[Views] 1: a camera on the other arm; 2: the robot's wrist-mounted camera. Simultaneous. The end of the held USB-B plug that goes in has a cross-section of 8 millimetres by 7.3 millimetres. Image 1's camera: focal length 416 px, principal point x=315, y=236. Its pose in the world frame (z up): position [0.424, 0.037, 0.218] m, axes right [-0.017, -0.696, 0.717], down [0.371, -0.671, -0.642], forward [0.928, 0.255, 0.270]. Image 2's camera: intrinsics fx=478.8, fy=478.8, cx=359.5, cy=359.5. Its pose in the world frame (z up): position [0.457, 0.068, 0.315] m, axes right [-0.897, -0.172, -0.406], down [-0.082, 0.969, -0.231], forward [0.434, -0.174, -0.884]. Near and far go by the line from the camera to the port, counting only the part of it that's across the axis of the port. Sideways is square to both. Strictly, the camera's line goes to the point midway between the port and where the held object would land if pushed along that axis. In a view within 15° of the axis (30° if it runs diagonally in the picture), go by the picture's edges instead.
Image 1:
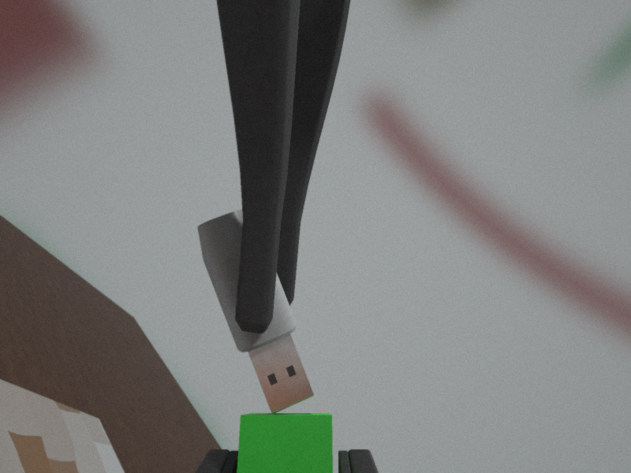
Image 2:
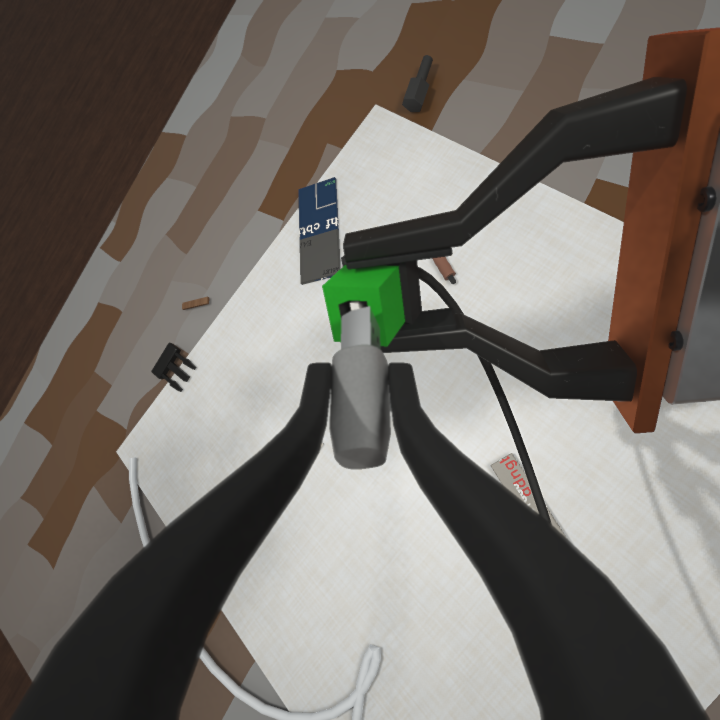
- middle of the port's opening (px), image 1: x=288, y=413
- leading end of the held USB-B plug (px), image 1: x=291, y=398
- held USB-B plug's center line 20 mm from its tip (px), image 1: x=252, y=297
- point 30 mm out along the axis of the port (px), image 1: x=292, y=262
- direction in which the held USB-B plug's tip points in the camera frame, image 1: [0.36, 0.93, -0.02]
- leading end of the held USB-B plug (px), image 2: x=360, y=319
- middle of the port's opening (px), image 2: x=354, y=316
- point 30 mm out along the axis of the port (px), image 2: x=292, y=387
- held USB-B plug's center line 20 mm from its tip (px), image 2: x=360, y=390
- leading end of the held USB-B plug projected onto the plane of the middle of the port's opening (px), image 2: x=364, y=314
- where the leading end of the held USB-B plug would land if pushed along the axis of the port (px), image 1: x=291, y=414
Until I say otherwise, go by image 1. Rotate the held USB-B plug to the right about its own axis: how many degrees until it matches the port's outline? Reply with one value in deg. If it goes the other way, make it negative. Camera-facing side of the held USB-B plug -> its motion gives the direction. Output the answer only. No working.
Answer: -5
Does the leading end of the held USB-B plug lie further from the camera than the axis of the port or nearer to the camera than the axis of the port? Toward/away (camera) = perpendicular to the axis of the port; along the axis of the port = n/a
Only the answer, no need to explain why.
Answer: nearer
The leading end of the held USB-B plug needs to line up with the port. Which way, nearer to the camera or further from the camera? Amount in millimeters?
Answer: 2.8 mm further
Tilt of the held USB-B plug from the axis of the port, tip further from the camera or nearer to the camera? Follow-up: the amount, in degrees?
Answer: 20° further
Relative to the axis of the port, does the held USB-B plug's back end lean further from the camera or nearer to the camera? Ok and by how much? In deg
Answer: 20° nearer
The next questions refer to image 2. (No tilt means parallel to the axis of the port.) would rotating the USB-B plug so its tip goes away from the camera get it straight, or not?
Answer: yes
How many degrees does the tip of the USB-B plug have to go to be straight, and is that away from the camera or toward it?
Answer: 2°, away from the camera
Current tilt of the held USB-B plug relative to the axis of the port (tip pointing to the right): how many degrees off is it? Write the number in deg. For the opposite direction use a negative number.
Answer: -29
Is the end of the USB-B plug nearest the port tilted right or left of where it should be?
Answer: left
